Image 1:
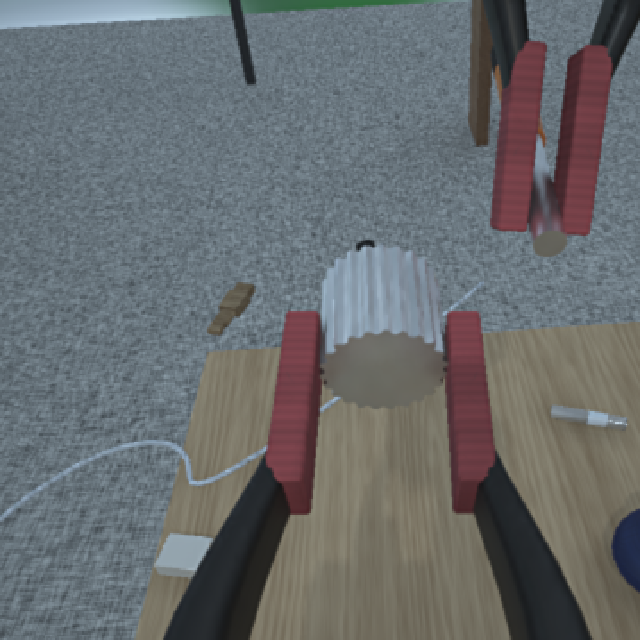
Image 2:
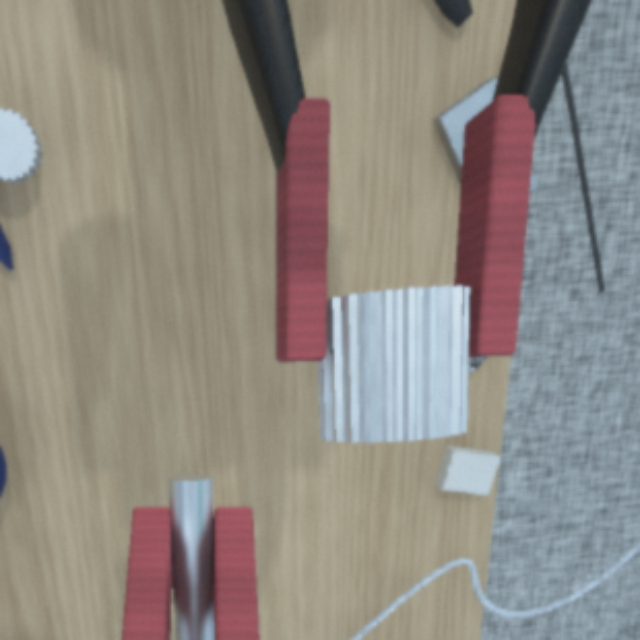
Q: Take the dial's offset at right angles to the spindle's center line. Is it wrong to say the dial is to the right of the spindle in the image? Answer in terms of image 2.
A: No
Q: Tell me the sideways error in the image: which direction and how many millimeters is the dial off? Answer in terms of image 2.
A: Right, 31.3 mm
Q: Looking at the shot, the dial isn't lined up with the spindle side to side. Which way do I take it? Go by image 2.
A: Left
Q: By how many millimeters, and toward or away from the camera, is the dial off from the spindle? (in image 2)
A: 12.6 mm away from the camera.
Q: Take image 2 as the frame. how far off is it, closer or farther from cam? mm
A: farther, 12.6 mm
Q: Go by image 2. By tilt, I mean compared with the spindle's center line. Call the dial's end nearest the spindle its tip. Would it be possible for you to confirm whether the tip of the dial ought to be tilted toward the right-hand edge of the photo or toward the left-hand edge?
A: It ought to be tilted toward the left-hand edge.
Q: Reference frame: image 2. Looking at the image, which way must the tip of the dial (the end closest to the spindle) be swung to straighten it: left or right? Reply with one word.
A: left
